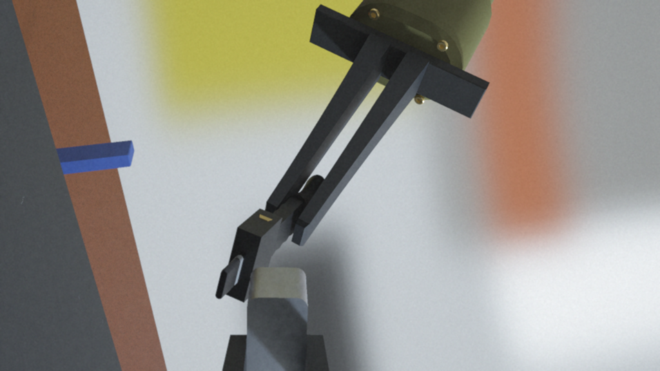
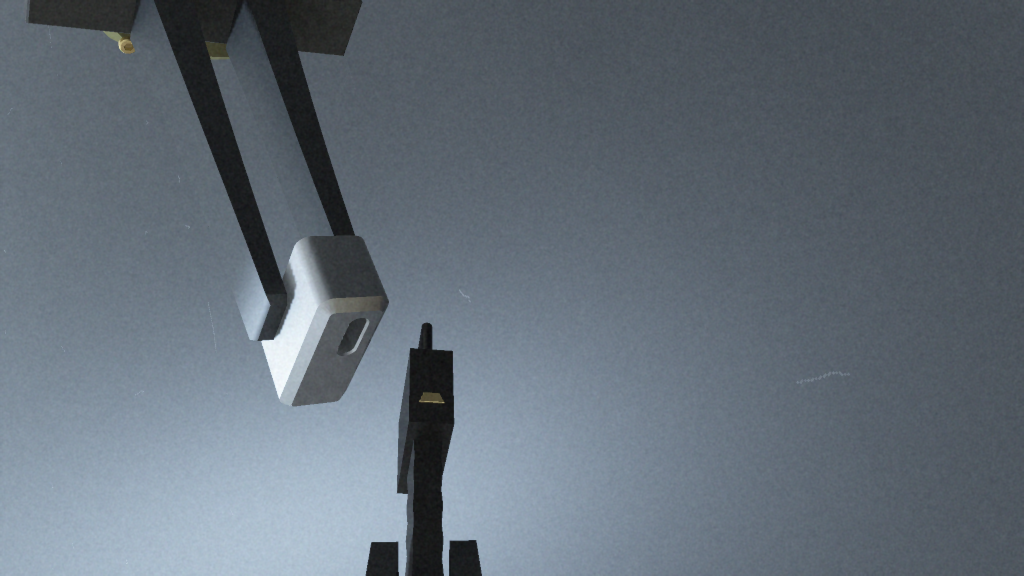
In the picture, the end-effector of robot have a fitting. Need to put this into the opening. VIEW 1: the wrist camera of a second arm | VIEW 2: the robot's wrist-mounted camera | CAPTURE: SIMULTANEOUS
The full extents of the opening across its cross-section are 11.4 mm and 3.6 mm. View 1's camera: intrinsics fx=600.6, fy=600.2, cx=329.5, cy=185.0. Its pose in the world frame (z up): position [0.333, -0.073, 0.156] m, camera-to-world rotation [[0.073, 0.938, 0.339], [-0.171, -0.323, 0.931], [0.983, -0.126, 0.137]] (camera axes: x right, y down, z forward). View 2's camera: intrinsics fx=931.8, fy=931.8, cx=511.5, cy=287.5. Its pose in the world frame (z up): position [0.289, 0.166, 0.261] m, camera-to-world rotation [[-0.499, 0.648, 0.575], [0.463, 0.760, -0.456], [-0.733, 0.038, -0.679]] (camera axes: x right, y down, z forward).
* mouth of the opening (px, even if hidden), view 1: (272, 296)
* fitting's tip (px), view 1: (221, 285)
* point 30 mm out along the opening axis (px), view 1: (274, 249)
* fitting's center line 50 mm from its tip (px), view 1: (285, 221)
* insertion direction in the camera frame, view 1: [0.07, 0.33, -0.94]
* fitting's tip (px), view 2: (424, 337)
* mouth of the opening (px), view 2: (352, 337)
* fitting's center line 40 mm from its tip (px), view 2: (424, 512)
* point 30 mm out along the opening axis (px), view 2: (401, 467)
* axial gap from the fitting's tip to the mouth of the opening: 2.9 mm
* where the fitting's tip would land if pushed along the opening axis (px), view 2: (420, 326)
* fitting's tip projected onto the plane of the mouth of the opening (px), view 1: (220, 290)
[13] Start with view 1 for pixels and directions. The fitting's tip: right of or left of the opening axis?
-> left
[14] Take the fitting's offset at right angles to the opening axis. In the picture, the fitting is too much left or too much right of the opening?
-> Too much left
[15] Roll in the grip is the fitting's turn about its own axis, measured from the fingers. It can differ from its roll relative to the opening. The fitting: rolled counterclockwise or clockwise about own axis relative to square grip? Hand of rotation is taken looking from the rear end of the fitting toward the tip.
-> clockwise
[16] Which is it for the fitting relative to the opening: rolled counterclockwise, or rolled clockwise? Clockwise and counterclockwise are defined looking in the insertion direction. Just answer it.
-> counterclockwise
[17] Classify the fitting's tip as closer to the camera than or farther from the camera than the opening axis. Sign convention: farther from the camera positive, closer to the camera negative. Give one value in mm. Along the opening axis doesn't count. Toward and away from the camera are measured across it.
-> -0.3
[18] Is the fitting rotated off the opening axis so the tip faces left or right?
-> left
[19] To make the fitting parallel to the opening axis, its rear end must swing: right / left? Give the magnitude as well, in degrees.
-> left, 21°
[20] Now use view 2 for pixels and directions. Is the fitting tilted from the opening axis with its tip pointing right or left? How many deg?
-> right, 18°
